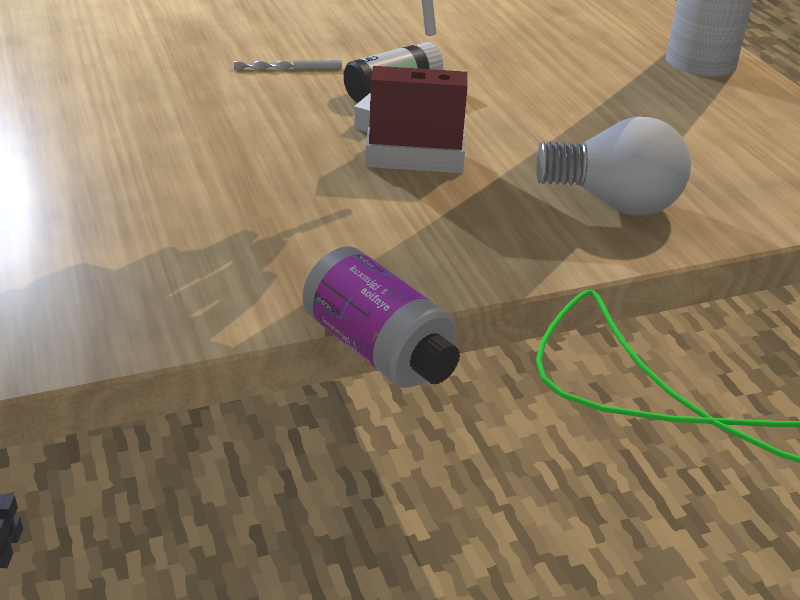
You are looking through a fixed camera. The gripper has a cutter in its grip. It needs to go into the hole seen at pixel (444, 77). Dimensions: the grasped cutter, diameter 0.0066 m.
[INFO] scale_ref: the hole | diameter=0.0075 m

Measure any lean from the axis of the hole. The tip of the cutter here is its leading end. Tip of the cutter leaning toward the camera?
Yes
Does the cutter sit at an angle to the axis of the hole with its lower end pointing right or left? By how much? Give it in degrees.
right, 10°
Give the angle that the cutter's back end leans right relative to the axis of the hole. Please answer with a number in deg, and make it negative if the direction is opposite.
-10
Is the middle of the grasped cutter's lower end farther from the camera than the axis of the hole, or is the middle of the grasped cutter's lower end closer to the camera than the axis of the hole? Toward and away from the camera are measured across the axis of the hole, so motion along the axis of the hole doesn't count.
closer
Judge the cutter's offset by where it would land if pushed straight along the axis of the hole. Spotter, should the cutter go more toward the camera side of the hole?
No
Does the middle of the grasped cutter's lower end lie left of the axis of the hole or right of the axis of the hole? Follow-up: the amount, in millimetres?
left, 9.8 mm
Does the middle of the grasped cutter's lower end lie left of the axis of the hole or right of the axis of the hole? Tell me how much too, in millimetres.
left, 9.8 mm
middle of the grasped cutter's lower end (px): (430, 34)
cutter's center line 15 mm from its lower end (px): (428, 9)
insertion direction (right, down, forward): [-0.04, 0.80, 0.60]
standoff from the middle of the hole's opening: 28.6 mm
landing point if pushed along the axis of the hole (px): (427, 79)
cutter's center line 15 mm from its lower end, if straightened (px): (432, 10)
